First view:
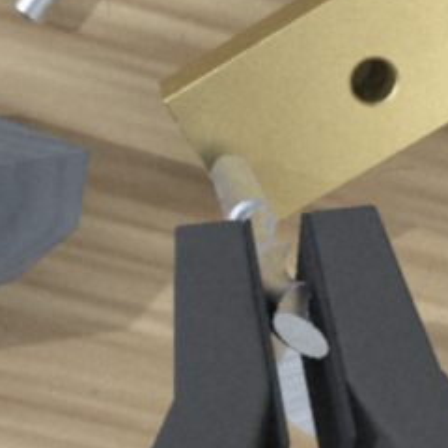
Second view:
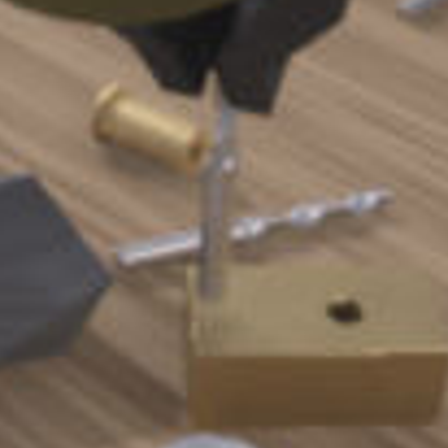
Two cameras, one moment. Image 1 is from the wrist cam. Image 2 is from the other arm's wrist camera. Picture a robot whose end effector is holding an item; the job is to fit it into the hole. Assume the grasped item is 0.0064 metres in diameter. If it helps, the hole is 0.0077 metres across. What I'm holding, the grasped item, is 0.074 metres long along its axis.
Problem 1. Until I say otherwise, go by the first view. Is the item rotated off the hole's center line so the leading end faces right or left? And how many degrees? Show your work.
Leading end at x=230, y=172
50 mm back along its center line: x=268, y=260
If it were straight, that would be at x=273, y=274
The difference has a component of 5.0 px left
At about 8.37 px/mm, that's 5.0 / 8.37 = 0.6 mm
Its tail end leans asin(0.6 / 50) = 1° that way, so its leading end points right
Answer: Right, 1°
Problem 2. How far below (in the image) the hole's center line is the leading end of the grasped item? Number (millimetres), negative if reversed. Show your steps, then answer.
Leading end at x=230, y=172, hole at x=374, y=81
Gap along the axis ≈ 4.0 mm
Pushed straight in, it lands at x=228, y=166
Its miss has a component of 83.9 px down in the image
Scale that way ≈ 5.78 px/mm
Offset = 83.9 / 5.78 = 14.5 mm
Answer: +14.5
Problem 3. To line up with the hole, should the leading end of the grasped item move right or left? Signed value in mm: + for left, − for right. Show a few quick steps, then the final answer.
Leading end at x=230, y=172, hole at x=374, y=81
Gap along the axis ≈ 4.0 mm
Pushed straight in, it lands at x=228, y=166
Its miss has a component of 143.1 px left
Scale that way ≈ 5.85 px/mm
Offset = 143.1 / 5.85 = 24.5 mm
Answer: -24.5
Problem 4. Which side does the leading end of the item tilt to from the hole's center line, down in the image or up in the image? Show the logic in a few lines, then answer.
Leading end at x=230, y=172
50 mm back along its center line: x=268, y=260
If it were straight, that would be at x=273, y=274
The difference has a component of 13.7 px up in the image
At about 7.96 px/mm, that's 13.7 / 7.96 = 1.7 mm
Its tail end leans asin(1.7 / 50) = 2° that way, so its leading end points down in the image
Answer: Down
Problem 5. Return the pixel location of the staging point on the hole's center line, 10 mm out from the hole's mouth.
x=389, y=91
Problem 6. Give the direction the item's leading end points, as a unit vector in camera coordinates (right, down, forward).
[-0.03, -0.22, 0.97]
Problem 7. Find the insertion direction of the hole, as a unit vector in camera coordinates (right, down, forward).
[-0.05, -0.25, 0.97]
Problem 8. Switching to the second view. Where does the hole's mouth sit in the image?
x=345, y=310
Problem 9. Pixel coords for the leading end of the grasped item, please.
x=210, y=295
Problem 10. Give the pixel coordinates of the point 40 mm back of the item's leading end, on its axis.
x=225, y=125
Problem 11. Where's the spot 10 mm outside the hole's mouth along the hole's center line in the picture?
x=351, y=272
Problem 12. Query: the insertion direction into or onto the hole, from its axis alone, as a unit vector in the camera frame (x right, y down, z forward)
[0.00, 0.84, 0.54]
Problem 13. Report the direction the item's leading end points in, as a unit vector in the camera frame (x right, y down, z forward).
[-0.01, 0.86, 0.51]
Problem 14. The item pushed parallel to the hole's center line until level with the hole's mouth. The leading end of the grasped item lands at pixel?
x=209, y=310
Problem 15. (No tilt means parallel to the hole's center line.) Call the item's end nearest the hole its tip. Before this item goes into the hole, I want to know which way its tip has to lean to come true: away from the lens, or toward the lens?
Away from the lens
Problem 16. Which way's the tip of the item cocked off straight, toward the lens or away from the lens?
Toward
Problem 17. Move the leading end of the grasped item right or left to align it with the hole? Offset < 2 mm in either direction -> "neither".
Right
